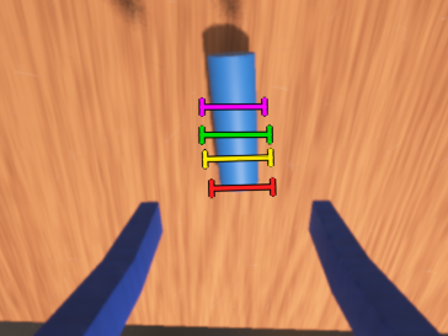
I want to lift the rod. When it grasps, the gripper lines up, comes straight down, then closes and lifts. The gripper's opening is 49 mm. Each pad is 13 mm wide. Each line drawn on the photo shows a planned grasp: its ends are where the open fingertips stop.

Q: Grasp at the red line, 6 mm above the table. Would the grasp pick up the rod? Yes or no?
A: No
